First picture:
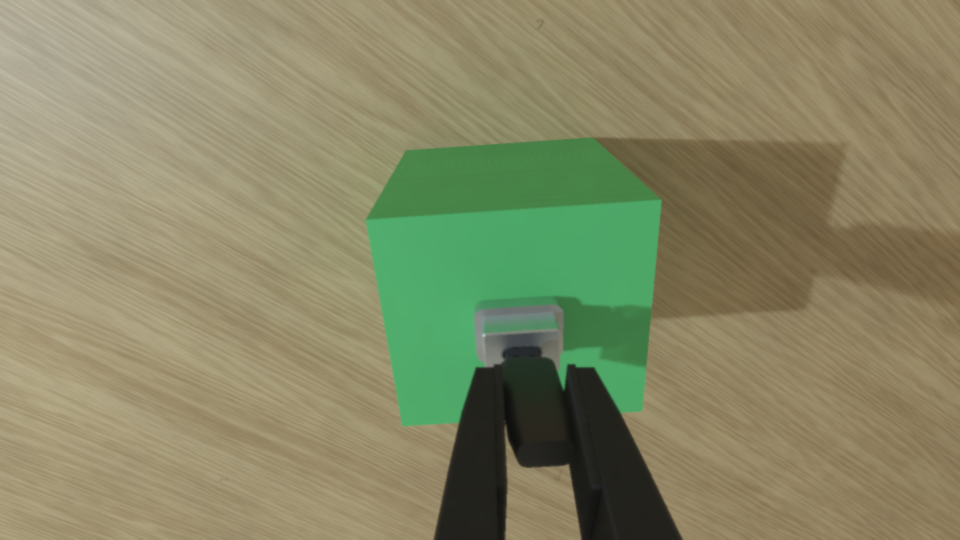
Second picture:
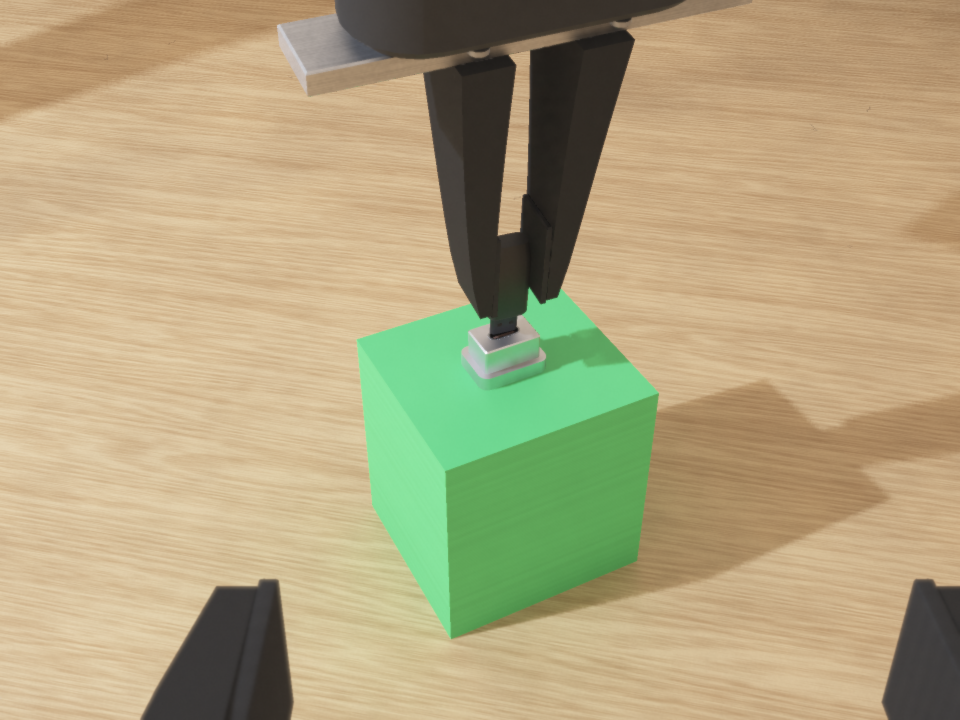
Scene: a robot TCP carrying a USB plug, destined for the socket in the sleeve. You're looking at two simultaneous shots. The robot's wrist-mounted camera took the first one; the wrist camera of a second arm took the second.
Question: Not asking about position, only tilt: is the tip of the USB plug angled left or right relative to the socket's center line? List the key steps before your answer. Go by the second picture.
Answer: Tip at (503, 330)
30 mm back along its center line: (509, 242)
If it were straight, that would be at (504, 243)
The difference has a component of 5.4 px right
At about 3.7 px/mm, that's 5.4 / 3.7 = 1.5 mm
Its rear end leans asin(1.5 / 30) = 3° that way, so its tip points left
Answer: Left
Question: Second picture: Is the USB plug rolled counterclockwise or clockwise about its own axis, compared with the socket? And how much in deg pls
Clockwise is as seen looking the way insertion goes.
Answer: Clockwise, 4°
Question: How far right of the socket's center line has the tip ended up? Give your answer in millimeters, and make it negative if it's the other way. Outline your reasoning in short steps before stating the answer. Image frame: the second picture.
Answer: Tip at (503, 330), socket at (504, 332)
Gap along the axis ≈ 0.4 mm
Pushed straight in, it lands at (503, 331)
Its miss has a component of 1.0 px left
Scale that way ≈ 3.48 px/mm
Offset = 1.0 / 3.48 = 0.3 mm
Answer: -0.3
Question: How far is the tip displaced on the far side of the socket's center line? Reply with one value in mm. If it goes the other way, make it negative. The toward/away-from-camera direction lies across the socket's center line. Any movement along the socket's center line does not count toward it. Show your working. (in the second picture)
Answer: The second picture: tip at (503, 330), socket at (504, 332)
The first picture: tip at (522, 352), socket at (521, 353)
Let g be the gap along the axis, d the offset away from the second picture's camera, and s the offset to the right in the second picture
s ≈ -0.3 mm
In the second picture it looks 0.7 mm out along the axis: 0.78 g + 0.63 d = 0.7
In the first picture it looks -0.4 mm out along the axis: 0.58 g - 0.68 d + 0.45 s = -0.4
Solving: g = 0.3 mm, d = 0.7 mm
Answer: 0.7
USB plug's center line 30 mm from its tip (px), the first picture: (545, 450)
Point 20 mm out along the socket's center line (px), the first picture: (530, 412)
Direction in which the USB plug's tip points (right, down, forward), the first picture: [-0.07, -0.43, 0.90]
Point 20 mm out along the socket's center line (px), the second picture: (504, 276)
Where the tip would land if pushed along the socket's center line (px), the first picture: (522, 351)
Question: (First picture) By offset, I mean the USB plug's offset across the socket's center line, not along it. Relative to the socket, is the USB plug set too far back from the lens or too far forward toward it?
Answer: Too far forward toward the lens, 0.7 mm.
